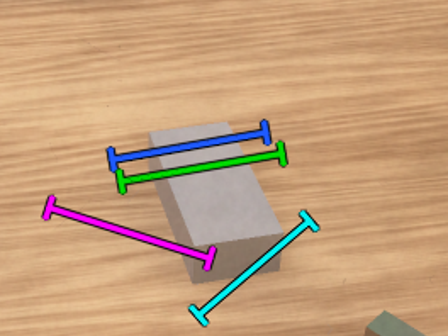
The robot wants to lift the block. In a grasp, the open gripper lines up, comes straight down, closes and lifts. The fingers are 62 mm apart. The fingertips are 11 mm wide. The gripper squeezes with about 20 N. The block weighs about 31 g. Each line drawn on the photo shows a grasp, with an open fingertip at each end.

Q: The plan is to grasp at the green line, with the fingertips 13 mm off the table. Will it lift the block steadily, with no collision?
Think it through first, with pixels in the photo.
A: Open fingertips: (121, 181) and (281, 153)
Way in: clear.
The fingers overlap it by 5 mm from their tips.
Width at the pads: 30 mm
Once gripped, the pads press on it head-on.
Weight: about 31 g
Center of mass: (210, 198), 13 mm horizontally from the middle of where it's gripped
The pads can hold that.
Answer: Yes.
